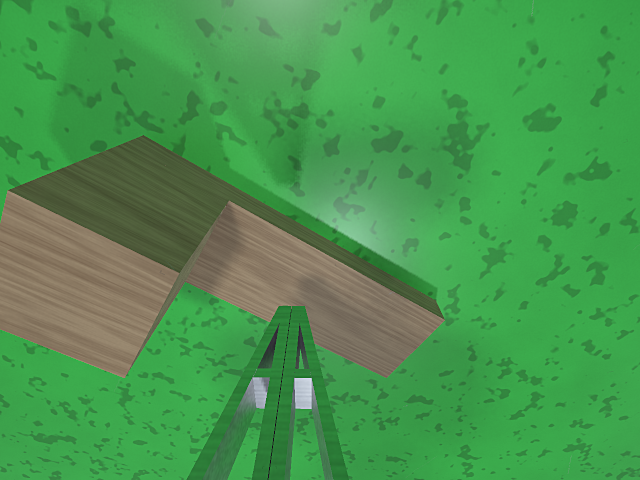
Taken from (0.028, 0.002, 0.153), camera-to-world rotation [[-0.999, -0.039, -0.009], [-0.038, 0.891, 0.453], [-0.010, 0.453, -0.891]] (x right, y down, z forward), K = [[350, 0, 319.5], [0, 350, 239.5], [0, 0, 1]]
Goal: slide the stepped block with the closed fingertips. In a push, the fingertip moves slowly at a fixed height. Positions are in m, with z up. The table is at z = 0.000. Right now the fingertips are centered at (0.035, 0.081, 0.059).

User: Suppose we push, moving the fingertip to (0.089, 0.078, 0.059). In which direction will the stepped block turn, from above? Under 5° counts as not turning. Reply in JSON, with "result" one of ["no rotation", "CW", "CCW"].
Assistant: {"result": "no rotation"}

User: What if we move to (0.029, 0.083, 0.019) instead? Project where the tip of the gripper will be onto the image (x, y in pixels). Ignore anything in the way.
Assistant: (312, 265)

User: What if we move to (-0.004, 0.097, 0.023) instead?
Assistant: (384, 298)

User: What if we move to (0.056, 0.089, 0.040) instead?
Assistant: (244, 301)

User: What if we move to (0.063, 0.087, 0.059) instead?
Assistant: (212, 329)

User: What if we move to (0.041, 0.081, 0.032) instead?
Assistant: (283, 275)

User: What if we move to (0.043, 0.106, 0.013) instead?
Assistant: (283, 296)

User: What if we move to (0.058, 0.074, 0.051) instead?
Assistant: (230, 286)
